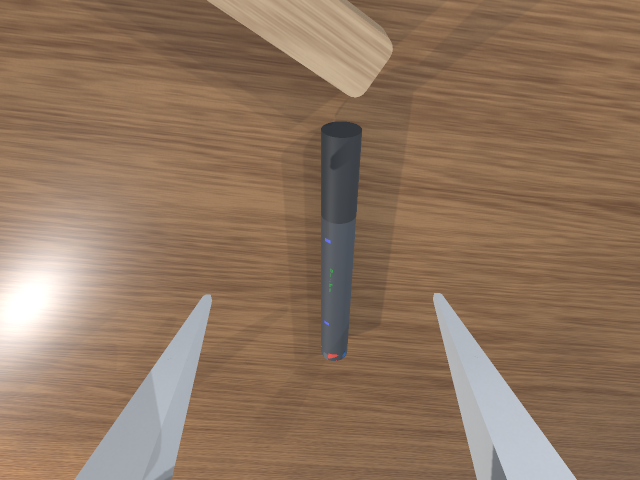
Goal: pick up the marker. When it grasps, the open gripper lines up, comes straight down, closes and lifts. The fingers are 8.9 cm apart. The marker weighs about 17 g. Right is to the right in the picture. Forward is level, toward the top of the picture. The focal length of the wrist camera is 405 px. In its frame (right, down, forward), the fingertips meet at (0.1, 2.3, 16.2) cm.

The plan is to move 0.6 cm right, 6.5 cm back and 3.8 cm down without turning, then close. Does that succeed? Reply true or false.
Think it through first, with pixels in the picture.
Open fingertips: (254, 328) and (409, 327)
Their height above the table: 0.8 cm
Way in: clear.
The fingers overlap it by 0.8 cm from their tips.
Width at the pads: 1.5 cm
Once gripped, the pads press on it about 5° from head-on.
Weight: about 17 g
Center of mass: (337, 262), 5.0 cm horizontally from the middle of where it's gripped
The pads can hold that.
Answer: true

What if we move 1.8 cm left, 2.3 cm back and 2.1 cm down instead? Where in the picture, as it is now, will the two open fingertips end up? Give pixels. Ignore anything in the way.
(190, 299) and (378, 297)

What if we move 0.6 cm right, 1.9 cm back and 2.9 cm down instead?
(242, 281) and (426, 279)

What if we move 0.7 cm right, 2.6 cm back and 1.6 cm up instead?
(229, 371) and (447, 370)

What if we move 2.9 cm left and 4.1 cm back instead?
(163, 358) and (355, 357)

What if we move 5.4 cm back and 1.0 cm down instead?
(233, 357) and (410, 356)

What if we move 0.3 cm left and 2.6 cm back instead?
(213, 339) and (415, 337)

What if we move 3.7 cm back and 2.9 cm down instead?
(234, 306) and (408, 304)
